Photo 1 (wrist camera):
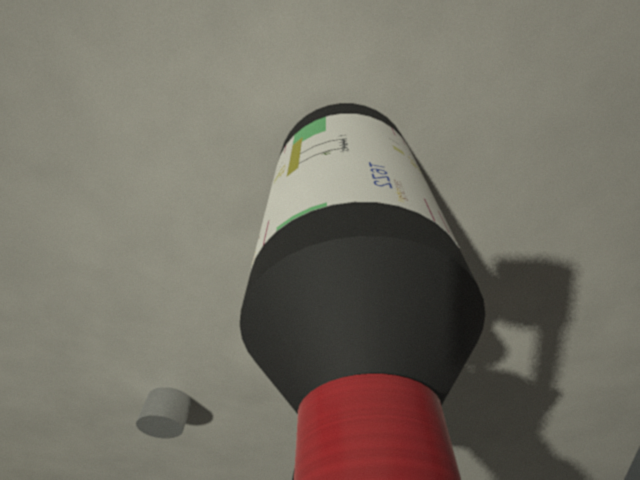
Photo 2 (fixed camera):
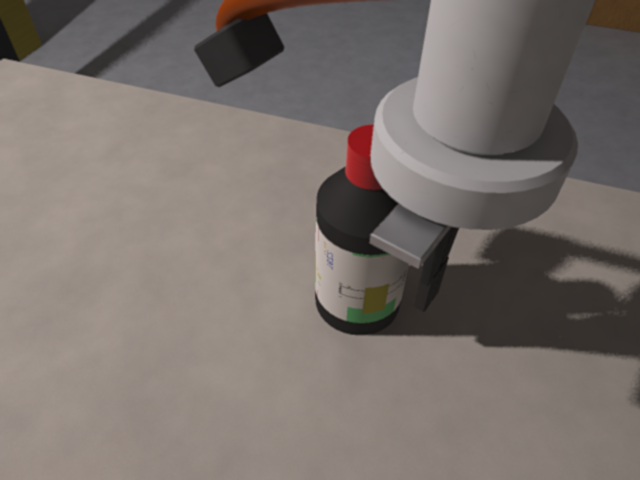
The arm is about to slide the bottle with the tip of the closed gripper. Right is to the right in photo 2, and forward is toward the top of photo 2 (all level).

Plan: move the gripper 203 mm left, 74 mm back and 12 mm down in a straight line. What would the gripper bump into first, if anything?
The bottle
